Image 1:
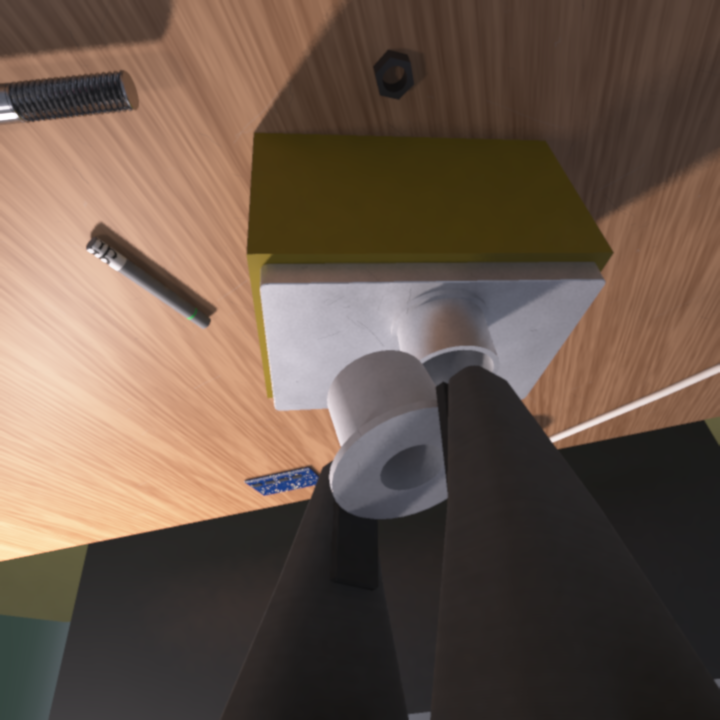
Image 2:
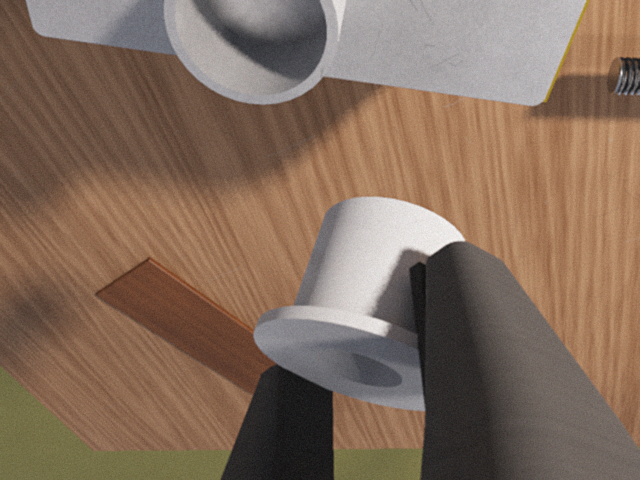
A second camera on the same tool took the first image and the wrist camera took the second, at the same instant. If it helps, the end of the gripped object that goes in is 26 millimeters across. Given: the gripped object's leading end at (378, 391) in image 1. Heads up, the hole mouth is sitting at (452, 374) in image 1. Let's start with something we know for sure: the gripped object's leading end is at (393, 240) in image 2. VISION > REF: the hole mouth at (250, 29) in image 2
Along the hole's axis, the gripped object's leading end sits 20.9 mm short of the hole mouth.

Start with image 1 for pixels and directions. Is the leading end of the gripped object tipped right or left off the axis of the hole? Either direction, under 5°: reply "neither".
left

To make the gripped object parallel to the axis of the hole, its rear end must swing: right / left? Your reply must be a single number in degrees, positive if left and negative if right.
13.1

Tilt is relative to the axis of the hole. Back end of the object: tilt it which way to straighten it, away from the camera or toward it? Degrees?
Away from the camera, 12.4°

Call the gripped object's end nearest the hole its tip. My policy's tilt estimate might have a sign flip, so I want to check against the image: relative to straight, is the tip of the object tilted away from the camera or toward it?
The tip is tilted away from the camera.

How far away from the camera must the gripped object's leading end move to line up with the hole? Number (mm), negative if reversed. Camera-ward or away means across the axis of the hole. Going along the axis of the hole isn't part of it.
32.7

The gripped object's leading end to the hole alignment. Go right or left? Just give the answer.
right

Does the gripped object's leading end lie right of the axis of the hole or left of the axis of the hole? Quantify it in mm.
21.5 mm left
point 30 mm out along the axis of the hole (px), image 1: (474, 460)
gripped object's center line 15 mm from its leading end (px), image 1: (398, 435)
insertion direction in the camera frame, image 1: [-0.10, -0.81, 0.58]
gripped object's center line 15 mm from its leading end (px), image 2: (372, 316)
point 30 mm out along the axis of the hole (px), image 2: (209, 131)
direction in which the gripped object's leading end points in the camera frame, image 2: [0.30, -0.83, 0.47]
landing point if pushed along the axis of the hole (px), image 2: (396, 165)
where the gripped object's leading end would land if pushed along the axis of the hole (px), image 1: (368, 327)

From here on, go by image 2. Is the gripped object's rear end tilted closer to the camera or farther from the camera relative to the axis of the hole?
farther
